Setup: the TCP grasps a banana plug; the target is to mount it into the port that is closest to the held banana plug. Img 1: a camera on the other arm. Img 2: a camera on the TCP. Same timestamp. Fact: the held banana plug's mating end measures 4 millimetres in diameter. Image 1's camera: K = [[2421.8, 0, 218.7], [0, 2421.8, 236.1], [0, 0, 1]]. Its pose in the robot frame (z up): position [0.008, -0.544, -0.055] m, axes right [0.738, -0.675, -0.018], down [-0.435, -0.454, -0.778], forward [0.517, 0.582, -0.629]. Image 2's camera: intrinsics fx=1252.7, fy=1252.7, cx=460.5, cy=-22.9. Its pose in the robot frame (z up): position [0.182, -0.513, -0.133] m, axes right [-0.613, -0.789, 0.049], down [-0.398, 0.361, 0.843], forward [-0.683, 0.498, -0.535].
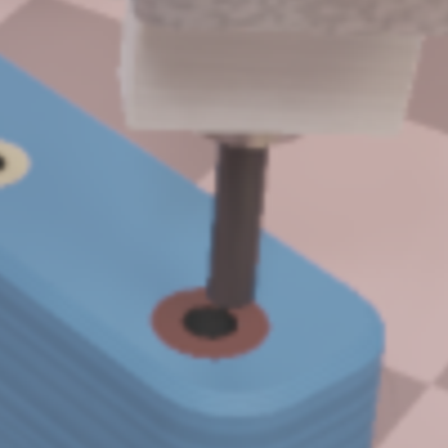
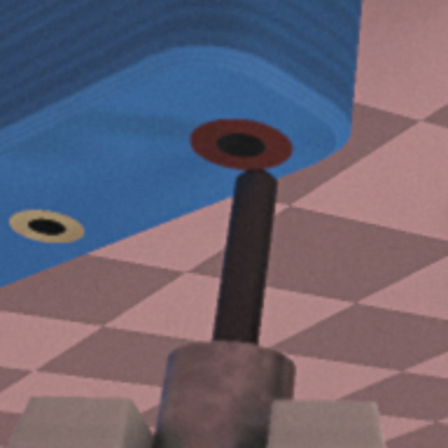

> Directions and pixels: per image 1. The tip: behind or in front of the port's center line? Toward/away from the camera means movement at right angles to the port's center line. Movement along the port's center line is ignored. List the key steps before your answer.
Image 1: tip at [230, 299], port at [210, 322]
Image 2: tip at [257, 176], port at [241, 145]
Let g be the gap along the axis, d the offset away from image 1's camera, and s the offset to the right in image 1
s ≈ 1.5 mm
In image 1 it looks 2.0 mm out along the axis: 0.8 g + 0.59 d = 2.0
In image 2 it looks 1.9 mm across the axis (right is positive): -1.0 d - 0.08 s = 1.9
Solving: g = 4.0 mm, d = -2.0 mm
Answer: in front
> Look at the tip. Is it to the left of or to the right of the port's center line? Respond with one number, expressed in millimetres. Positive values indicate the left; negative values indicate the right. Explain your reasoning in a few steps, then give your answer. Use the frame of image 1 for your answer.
Tip at [230, 299], port at [210, 322]
Gap along the axis ≈ 3.9 mm
Pushed straight in, it lands at [227, 339]
Its miss has a component of 18.1 px to the right
Scale that way ≈ 12.28 px/mm
Offset = 18.1 / 12.28 = 1.5 mm
Answer: -1.5
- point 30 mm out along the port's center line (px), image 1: [236, 1]
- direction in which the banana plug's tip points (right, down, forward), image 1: [-0.07, 0.82, 0.57]
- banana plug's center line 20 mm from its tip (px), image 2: [228, 388]
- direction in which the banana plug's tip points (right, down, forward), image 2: [0.02, -0.79, 0.61]
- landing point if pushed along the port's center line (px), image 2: [262, 139]
